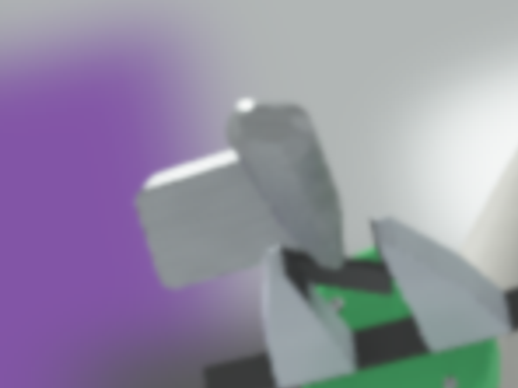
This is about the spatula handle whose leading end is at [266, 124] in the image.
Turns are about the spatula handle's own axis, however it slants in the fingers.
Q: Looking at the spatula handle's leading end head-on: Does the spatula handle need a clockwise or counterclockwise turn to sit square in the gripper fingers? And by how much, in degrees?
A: Counterclockwise, 21°
